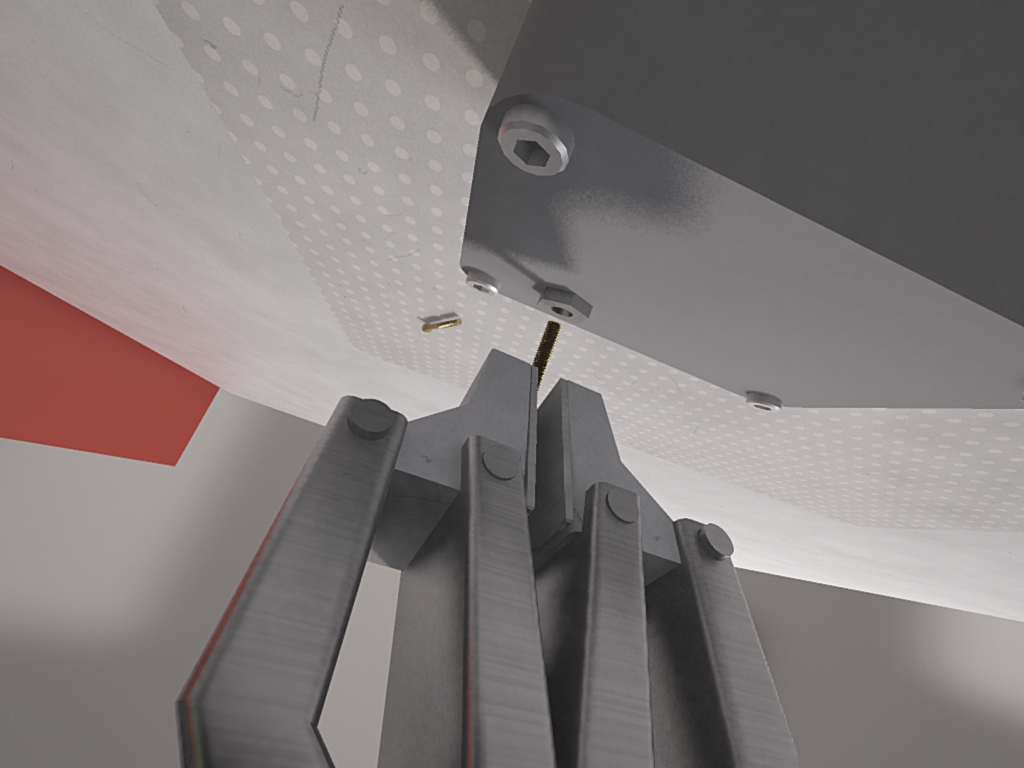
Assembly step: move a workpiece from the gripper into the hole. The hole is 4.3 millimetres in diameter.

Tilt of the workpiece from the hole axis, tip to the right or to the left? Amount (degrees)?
0°
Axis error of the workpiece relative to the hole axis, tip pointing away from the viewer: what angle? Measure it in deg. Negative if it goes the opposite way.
0
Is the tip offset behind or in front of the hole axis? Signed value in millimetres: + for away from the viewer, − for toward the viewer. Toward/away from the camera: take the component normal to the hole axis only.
-0.2
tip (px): (555, 323)
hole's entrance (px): (561, 311)
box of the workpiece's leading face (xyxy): [547, 320, 562, 326]
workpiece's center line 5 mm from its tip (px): (545, 348)
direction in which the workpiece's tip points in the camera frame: [0.35, -0.93, 0.10]
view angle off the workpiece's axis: 75°
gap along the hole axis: 2.6 mm
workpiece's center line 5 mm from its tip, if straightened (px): (545, 348)
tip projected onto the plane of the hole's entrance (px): (559, 310)
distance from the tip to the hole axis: 0.5 mm
